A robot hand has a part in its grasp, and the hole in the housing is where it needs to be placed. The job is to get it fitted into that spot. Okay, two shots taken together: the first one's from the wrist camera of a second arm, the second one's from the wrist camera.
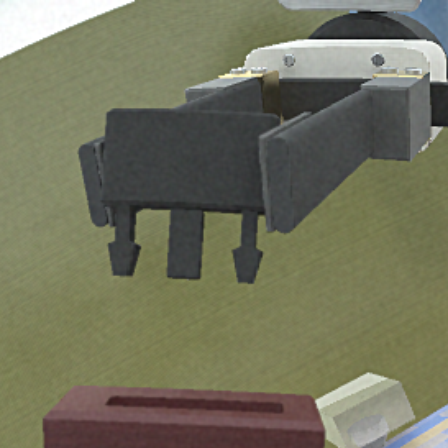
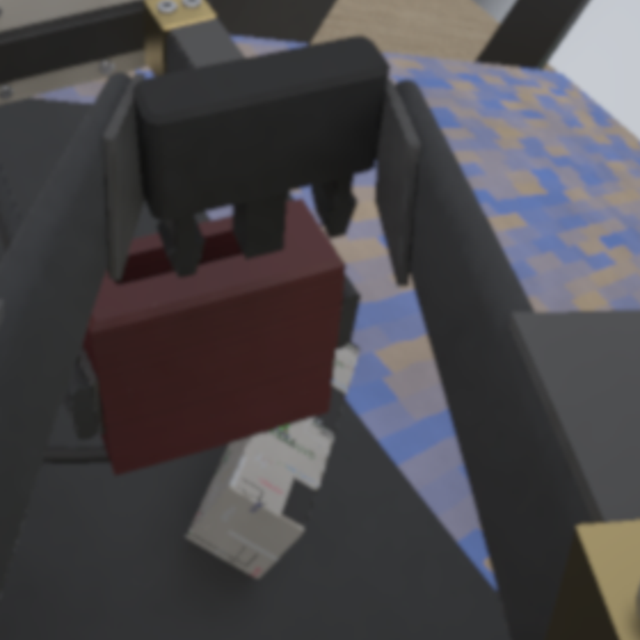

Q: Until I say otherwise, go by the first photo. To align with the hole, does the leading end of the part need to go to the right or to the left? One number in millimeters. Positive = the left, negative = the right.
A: -2.9
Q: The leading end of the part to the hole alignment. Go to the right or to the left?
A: Right
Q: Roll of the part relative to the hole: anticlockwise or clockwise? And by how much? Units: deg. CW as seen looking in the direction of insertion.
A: Clockwise, 2°
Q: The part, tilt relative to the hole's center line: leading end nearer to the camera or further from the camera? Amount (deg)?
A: Nearer, 6°
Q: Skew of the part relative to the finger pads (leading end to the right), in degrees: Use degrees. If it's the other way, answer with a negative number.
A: 1
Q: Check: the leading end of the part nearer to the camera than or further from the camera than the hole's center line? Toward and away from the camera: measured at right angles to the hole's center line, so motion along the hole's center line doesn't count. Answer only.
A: Further
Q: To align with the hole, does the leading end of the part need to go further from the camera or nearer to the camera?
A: Nearer
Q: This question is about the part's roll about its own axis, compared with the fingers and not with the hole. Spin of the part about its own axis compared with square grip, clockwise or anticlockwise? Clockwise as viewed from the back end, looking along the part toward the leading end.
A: Anticlockwise
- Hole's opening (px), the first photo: [194, 403]
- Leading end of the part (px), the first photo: [183, 279]
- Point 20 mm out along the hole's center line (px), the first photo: [197, 305]
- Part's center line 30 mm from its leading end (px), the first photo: [191, 150]
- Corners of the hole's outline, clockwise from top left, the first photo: [111, 395], [282, 402], [284, 413], [103, 405]
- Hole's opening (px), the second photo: [193, 252]
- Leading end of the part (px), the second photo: [257, 241]
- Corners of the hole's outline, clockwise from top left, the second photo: [105, 260], [265, 220], [280, 244], [115, 286]
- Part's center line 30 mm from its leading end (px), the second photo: [262, 115]
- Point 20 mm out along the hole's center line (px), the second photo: [190, 179]
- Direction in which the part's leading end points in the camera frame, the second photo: [-0.04, 0.76, 0.65]
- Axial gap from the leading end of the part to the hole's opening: 22.9 mm
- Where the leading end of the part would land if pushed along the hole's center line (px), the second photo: [255, 326]
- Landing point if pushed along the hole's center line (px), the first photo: [182, 376]
